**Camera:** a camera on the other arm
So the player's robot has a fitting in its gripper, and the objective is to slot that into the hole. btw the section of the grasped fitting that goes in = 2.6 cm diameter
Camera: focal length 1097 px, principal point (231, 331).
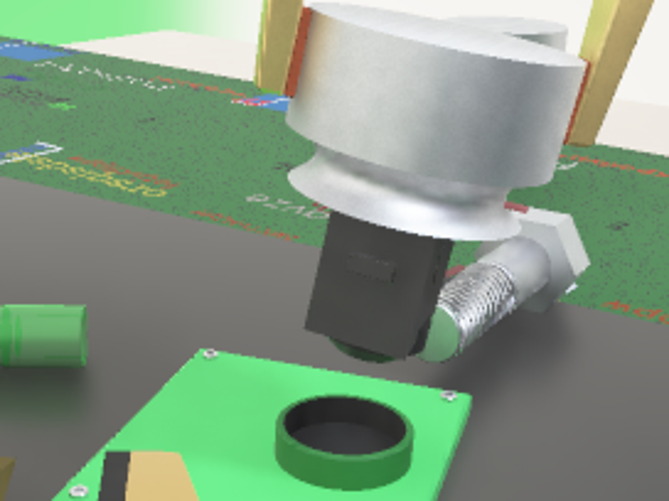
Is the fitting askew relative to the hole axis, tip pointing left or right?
left

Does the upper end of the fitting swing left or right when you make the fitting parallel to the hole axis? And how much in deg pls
left, 9°

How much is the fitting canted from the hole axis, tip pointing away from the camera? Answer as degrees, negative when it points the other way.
-2
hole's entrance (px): (344, 424)
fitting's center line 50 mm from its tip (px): (418, 139)
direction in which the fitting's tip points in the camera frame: [-0.18, 0.91, 0.38]
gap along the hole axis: 21.0 mm
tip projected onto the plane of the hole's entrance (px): (359, 429)
